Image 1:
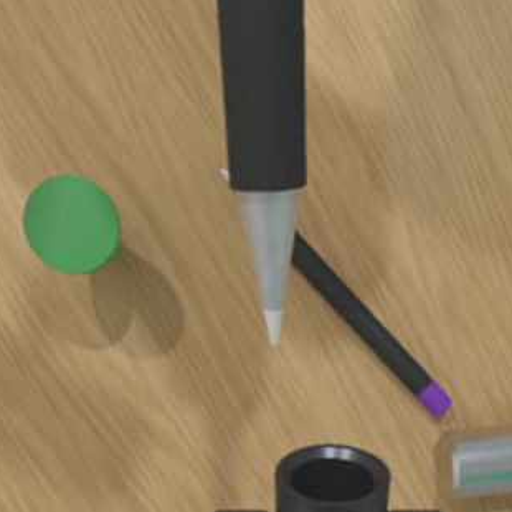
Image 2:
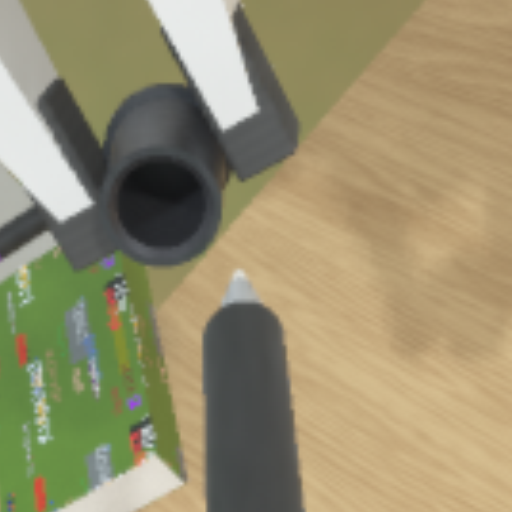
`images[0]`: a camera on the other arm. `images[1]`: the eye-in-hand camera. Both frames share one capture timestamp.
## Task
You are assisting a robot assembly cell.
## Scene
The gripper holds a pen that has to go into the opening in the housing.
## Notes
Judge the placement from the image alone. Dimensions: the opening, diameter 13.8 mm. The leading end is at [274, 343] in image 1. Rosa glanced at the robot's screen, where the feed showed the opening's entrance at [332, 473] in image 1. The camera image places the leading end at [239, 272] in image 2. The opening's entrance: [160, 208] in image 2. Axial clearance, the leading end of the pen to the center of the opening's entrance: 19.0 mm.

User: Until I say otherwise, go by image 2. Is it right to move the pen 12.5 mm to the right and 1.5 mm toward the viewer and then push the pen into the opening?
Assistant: No. That move goes the wrong way. Swing the pen's rear end 2.3 degrees to the left, pivoting on its leading end. Move the pen 12.5 mm to the left and 1.5 mm toward the viewer. Then push it straight in.
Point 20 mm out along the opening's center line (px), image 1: [338, 358]
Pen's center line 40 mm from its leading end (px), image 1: [262, 44]
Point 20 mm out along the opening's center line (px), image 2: [153, 256]
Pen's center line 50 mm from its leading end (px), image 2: [249, 431]
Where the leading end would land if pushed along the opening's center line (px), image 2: [240, 226]
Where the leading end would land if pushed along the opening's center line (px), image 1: [275, 446]
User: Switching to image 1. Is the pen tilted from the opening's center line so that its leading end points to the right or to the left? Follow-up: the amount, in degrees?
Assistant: Right, 2.0 degrees
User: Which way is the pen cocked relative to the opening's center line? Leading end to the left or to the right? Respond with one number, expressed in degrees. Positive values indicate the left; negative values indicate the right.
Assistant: -2.0
